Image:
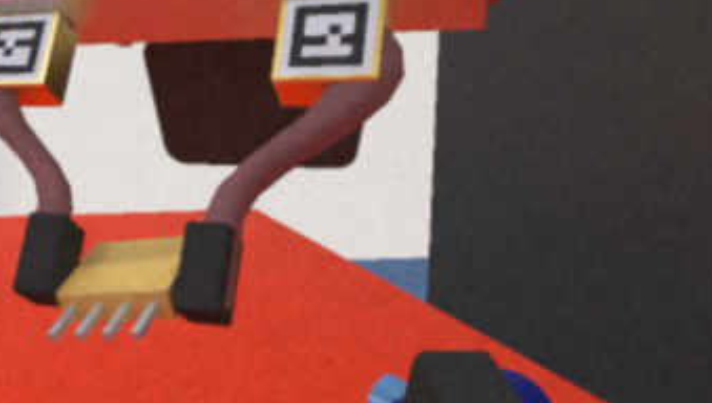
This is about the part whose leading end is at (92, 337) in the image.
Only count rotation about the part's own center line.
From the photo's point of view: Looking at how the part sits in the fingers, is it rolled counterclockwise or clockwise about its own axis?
Counterclockwise
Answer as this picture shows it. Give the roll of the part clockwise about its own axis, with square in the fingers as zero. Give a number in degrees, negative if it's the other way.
-8.9
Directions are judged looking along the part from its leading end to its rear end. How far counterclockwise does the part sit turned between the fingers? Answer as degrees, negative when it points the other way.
8.9
